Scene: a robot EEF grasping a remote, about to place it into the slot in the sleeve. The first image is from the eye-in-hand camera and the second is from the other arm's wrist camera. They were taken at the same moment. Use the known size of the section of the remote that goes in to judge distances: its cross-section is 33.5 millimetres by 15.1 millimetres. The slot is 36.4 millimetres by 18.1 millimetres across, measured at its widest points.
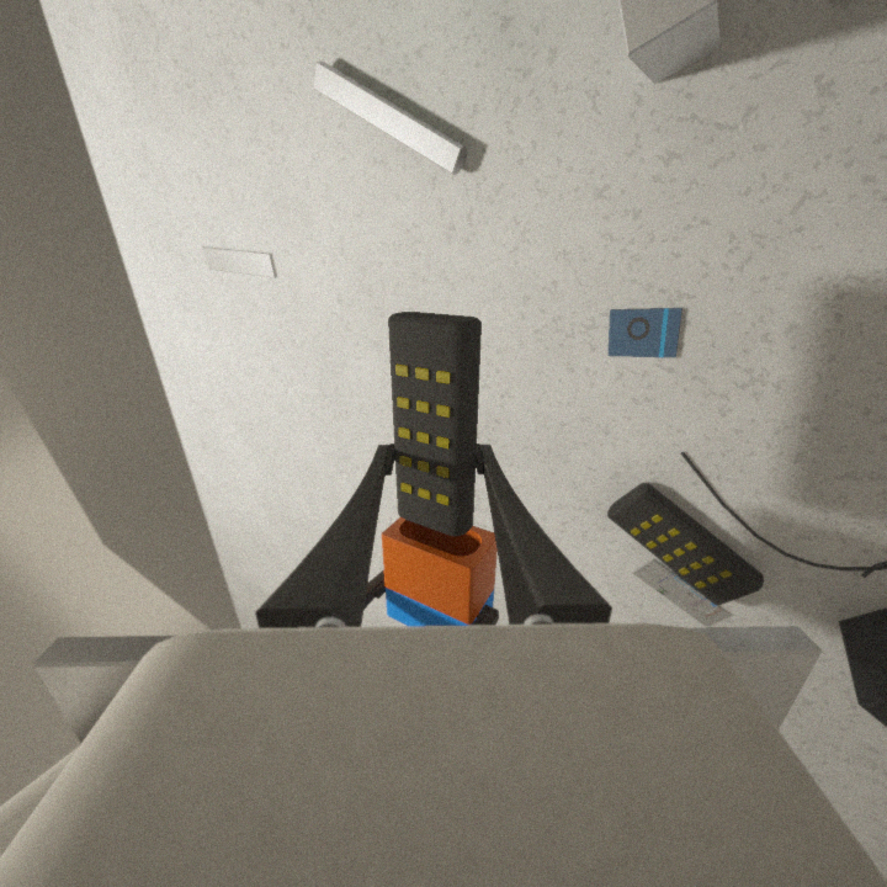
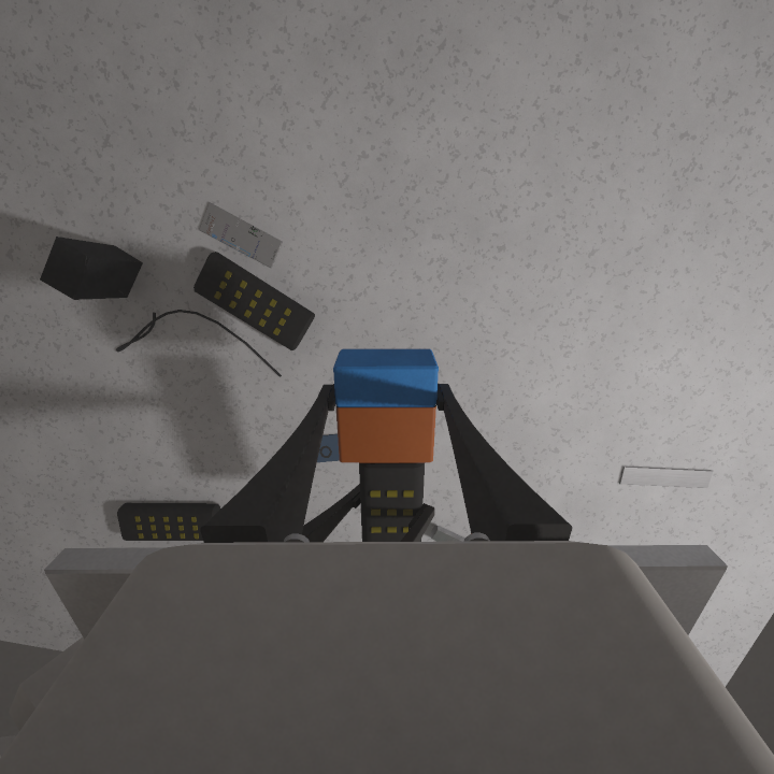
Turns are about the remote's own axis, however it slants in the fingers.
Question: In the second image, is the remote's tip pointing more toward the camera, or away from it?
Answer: Toward
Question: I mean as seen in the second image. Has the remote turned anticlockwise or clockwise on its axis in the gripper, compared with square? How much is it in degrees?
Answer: Anticlockwise, 31°
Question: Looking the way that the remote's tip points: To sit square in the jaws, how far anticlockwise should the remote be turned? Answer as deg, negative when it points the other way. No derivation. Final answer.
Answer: 31
